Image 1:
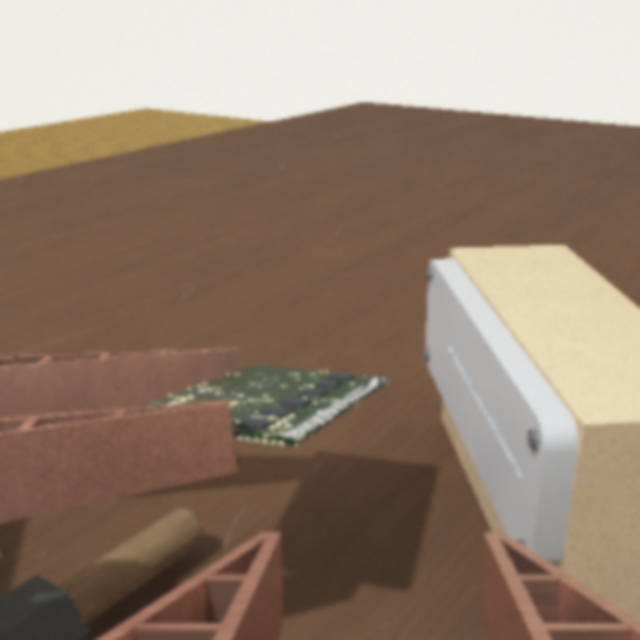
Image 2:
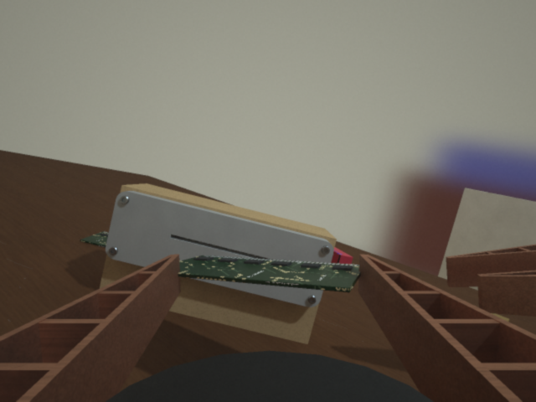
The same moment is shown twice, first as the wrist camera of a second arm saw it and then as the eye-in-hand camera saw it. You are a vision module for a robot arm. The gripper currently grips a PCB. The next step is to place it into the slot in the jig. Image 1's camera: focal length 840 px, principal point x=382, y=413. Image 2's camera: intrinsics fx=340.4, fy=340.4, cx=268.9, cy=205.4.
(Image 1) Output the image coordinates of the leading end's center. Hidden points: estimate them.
x=351, y=406

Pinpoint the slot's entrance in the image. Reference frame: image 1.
x=479, y=399

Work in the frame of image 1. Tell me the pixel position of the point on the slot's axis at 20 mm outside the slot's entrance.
x=414, y=402

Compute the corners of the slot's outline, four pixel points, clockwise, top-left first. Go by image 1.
x=449, y=343, x=518, y=466, x=518, y=473, x=449, y=348

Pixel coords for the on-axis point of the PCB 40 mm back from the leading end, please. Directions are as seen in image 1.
x=215, y=391

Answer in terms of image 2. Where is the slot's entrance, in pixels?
x=238, y=252

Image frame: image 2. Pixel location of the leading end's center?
x=276, y=261

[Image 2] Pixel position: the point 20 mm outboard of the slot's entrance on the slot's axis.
x=235, y=260

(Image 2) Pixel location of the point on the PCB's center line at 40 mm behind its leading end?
x=240, y=276

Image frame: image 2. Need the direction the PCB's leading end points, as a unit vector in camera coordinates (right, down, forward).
[0.37, 0.00, 0.93]

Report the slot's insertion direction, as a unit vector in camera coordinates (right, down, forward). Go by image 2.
[-0.01, -0.09, 1.00]

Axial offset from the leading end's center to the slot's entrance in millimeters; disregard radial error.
41.8 mm

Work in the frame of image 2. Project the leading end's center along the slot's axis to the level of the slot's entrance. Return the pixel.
x=274, y=244

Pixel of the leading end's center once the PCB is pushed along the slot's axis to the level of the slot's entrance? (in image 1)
x=500, y=397

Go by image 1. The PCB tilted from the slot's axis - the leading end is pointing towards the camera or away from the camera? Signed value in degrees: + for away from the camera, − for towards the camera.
-21

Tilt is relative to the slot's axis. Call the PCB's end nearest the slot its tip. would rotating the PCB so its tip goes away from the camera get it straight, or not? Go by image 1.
yes

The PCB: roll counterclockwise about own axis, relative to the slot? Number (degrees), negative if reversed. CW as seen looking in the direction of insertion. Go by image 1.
+15

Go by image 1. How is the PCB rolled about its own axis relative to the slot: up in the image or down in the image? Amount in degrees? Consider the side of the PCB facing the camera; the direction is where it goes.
up, 15°

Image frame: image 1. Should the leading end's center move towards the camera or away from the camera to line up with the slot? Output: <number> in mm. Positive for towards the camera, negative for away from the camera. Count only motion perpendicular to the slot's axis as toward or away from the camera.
-23.4

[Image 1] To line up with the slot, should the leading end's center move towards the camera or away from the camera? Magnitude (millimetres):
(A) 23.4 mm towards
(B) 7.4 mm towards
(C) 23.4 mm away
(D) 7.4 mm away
C

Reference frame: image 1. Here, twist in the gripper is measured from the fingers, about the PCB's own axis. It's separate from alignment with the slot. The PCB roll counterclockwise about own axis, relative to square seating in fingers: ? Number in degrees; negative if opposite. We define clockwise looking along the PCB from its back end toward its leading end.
0

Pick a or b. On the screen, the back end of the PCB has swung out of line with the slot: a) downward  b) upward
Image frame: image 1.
b

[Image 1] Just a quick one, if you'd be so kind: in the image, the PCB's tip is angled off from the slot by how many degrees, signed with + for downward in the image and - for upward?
+9°

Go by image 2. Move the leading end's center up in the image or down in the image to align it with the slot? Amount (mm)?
down, 5.3 mm

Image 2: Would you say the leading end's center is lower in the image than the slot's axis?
no

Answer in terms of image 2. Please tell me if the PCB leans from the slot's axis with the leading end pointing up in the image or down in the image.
down

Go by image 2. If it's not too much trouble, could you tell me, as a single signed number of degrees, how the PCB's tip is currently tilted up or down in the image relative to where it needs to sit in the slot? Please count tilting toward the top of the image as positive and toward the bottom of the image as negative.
-5°
